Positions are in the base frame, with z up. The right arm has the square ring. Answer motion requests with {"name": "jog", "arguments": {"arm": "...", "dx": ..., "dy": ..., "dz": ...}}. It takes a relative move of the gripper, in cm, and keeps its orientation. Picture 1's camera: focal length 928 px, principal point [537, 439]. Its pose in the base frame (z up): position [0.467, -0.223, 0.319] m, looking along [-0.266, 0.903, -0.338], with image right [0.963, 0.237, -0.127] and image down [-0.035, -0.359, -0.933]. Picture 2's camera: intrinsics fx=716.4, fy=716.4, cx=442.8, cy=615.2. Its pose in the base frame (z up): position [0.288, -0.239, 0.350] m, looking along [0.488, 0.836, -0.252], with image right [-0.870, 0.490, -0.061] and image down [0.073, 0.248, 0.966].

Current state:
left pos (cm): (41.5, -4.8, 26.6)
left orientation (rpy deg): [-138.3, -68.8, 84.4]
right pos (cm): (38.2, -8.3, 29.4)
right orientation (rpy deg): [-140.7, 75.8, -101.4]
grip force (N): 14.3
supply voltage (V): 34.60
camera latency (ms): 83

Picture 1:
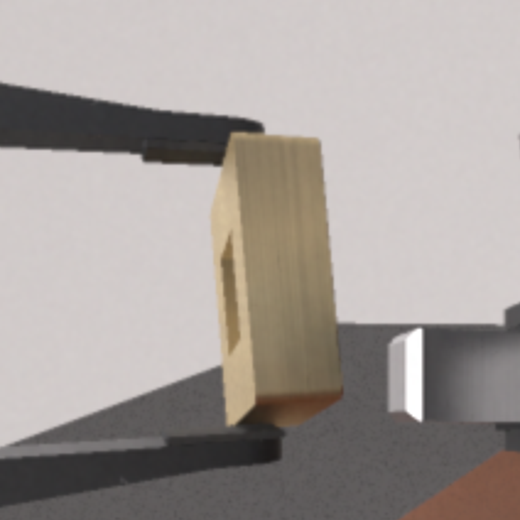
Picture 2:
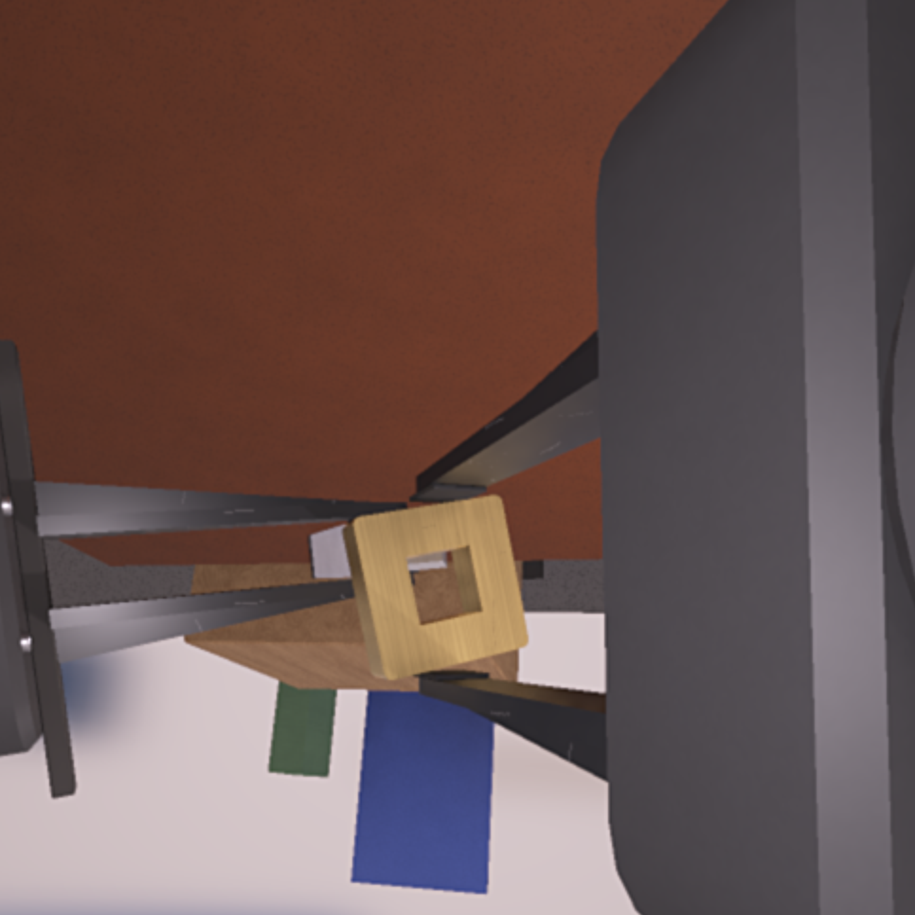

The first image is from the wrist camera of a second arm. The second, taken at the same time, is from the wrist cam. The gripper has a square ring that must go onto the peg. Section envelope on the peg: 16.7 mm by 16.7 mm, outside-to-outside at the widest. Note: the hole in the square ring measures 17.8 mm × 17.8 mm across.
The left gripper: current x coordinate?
41.5
